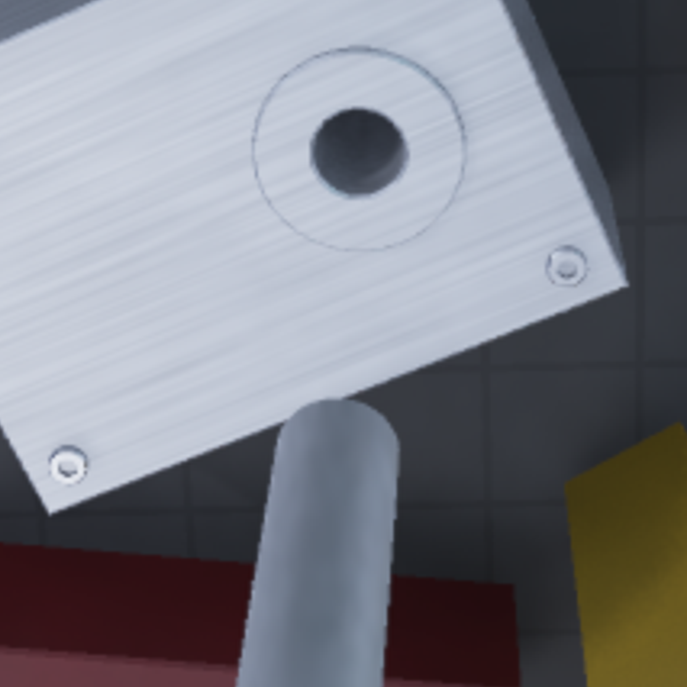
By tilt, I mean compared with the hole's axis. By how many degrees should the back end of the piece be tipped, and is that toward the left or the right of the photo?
2°, toward the right.

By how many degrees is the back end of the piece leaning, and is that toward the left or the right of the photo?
2°, toward the left.

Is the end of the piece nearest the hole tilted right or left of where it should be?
right

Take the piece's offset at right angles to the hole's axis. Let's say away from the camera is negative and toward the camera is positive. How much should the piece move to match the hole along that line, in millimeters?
-3.5 mm

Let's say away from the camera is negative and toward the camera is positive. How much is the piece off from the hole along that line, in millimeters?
+3.5 mm

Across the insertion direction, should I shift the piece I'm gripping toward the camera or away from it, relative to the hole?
I should shift it away from the camera.

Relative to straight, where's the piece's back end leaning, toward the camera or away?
It's leaning away from the camera.

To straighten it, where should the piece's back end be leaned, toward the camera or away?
It should be leaned toward the camera.

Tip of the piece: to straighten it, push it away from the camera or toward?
Away
